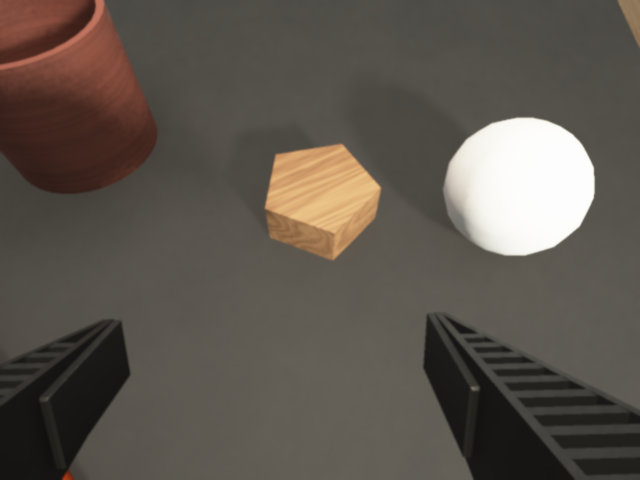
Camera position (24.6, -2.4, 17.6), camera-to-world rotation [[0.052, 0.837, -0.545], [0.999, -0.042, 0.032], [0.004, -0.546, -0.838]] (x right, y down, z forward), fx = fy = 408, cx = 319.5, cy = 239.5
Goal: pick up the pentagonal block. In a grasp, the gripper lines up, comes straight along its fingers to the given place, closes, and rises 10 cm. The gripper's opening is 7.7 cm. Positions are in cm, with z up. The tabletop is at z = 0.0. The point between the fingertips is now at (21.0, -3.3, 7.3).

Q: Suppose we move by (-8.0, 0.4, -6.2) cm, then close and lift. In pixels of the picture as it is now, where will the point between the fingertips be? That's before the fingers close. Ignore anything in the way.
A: (295, 227)

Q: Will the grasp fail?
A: Yes

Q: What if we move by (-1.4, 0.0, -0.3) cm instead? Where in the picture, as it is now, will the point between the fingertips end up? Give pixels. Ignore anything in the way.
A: (278, 300)

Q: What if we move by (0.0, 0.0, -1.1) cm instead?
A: (279, 356)
